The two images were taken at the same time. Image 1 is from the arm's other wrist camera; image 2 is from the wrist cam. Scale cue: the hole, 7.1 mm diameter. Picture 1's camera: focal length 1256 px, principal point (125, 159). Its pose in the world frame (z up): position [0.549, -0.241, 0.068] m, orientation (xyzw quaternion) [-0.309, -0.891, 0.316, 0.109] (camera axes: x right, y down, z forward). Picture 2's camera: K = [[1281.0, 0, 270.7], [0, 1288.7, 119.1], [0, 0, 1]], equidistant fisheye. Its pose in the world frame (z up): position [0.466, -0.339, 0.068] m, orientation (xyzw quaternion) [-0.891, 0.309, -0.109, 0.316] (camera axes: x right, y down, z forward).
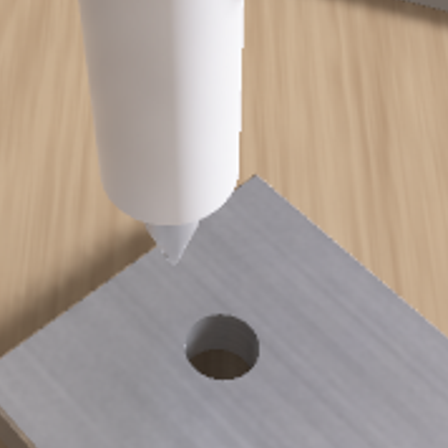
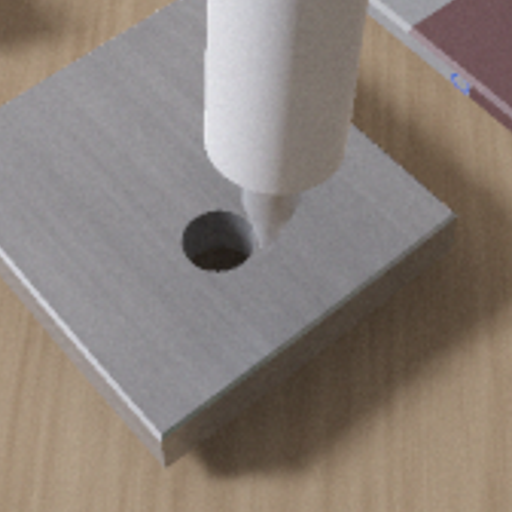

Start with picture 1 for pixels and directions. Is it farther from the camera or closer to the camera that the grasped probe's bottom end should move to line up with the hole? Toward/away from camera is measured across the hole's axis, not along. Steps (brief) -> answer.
Picture 1: tip at (173, 261), hole at (221, 346)
Picture 2: tip at (266, 249), hole at (218, 240)
Let g be the gap along the axis, d the offset away from picture 1's camera, and s the offset to the right in picture 1
s ≈ -5.1 mm
In picture 1 it looks 7.1 mm out along the axis: 0.51 g + 0.86 d + 0.04 s = 7.1
In picture 2 it looks -1.0 mm out along the axis: 0.55 g - 0.82 d + 0.15 s = -1.0
Solving: g = 6.5 mm, d = 4.6 mm
So: Closer

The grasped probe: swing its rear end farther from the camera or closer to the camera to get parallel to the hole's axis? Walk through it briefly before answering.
If it were straight, the grasped probe would be seen about 34° from end-on
It's seen about 31° from end-on
Its rear end leans 34 - 31 = 3° closer to the camera, so its tip points farther from the camera
So: Farther

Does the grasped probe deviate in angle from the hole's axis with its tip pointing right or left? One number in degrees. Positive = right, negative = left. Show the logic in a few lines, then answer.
Tip at (173, 261)
30 mm back along its center line: (163, 45)
If it were straight, that would be at (185, 28)
The difference has a component of 20.2 px left
At about 13.68 px/mm, that's 20.2 / 13.68 = 1.5 mm
Its rear end leans asin(1.5 / 30) = 3° that way, so its tip points right
So: 3
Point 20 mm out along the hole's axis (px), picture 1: (236, 219)
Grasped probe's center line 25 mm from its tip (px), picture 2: (283, 48)
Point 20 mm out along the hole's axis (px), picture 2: (210, 106)
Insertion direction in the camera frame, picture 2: [0.00, 0.63, 0.78]
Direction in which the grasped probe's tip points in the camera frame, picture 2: [-0.06, 0.67, 0.74]
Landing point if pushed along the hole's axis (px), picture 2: (266, 287)
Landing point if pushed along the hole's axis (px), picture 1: (171, 299)

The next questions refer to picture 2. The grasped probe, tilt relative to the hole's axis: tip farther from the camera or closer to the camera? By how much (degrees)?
Closer, 3°

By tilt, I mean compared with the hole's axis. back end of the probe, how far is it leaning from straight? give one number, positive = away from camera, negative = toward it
+3°

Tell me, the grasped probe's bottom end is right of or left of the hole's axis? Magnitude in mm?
Right, 4.4 mm

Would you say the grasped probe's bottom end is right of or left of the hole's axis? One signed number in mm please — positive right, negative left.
4.4

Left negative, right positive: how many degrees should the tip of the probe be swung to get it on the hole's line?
3°
